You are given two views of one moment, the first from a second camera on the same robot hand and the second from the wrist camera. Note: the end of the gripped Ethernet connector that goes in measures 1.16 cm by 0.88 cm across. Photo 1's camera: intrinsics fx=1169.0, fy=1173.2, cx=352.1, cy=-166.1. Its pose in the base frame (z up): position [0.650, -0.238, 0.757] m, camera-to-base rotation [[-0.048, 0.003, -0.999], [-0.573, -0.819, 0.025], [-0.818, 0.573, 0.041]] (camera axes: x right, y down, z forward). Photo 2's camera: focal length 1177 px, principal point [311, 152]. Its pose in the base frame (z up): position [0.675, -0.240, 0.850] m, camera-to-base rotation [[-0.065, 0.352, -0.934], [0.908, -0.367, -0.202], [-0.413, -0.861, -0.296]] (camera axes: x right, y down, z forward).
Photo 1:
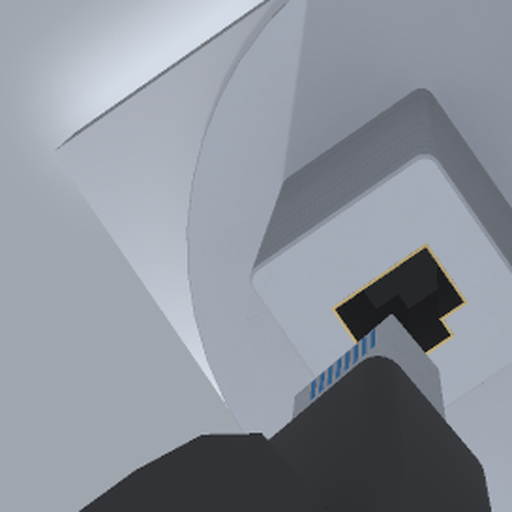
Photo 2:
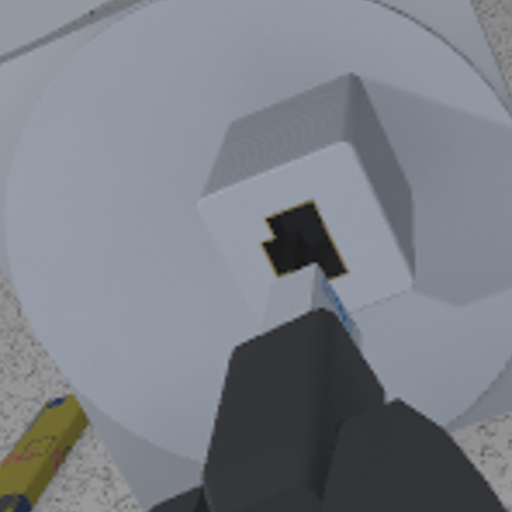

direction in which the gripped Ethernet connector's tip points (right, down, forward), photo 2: [0.06, -0.39, 0.92]
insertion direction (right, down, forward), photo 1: [0.05, 0.00, 1.00]
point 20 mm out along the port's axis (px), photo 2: [296, 311]
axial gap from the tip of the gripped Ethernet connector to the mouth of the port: 23.0 mm
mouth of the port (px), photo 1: [399, 305]
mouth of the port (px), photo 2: [306, 246]
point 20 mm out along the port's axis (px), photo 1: [397, 392]
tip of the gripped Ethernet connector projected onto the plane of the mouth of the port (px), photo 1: [374, 283]
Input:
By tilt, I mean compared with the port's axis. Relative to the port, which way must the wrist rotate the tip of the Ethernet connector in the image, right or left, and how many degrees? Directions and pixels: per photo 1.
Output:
Right, 2 degrees
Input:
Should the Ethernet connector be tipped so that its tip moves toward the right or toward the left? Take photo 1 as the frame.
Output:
Its tip should move toward the right.
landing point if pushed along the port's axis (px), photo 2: [326, 232]
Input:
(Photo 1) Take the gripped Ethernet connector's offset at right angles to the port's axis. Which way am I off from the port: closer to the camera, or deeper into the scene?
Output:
Closer to the camera.
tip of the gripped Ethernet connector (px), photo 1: [366, 381]
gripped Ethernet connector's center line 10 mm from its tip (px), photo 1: [366, 437]
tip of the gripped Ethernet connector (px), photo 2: [316, 307]
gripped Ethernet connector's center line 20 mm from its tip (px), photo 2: [305, 399]
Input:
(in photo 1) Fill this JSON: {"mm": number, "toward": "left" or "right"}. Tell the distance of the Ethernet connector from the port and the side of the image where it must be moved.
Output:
{"mm": 2.9, "toward": "right"}
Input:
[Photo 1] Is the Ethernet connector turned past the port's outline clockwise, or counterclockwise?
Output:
counterclockwise
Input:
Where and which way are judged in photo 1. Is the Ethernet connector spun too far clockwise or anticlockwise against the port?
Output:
anticlockwise
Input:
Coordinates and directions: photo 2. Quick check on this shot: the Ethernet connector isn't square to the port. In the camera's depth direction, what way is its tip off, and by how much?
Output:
Toward the camera, 2°
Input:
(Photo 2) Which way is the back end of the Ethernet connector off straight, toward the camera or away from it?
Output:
Away from the camera, by 2°.
